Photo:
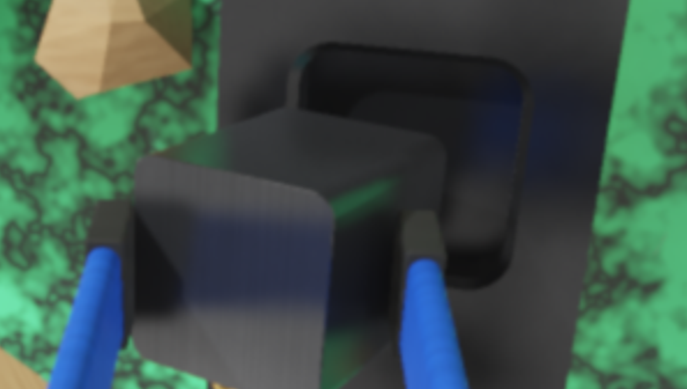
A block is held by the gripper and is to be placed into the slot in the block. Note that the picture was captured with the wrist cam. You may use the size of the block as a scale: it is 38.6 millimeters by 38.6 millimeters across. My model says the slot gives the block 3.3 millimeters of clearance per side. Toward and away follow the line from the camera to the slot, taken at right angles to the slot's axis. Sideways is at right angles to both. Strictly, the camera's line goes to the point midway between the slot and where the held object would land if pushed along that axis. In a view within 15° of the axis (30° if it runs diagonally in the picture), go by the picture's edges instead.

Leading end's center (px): [348, 213]
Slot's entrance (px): [400, 168]
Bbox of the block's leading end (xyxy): [261, 104, 449, 325]
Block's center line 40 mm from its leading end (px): [245, 271]
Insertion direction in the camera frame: [0.24, -0.32, 0.92]
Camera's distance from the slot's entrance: 22.4 cm
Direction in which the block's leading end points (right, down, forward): [0.51, -0.25, 0.82]
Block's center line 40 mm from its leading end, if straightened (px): [309, 288]
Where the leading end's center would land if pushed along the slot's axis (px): [354, 202]
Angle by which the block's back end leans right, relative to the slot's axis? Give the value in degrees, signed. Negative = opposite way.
-16
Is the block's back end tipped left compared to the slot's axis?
Yes
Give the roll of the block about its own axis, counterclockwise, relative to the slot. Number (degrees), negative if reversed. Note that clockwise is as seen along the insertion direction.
0
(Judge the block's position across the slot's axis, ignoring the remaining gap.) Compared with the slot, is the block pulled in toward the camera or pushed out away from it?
Pushed out
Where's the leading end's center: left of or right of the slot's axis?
Left
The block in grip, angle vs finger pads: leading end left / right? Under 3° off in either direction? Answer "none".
Right
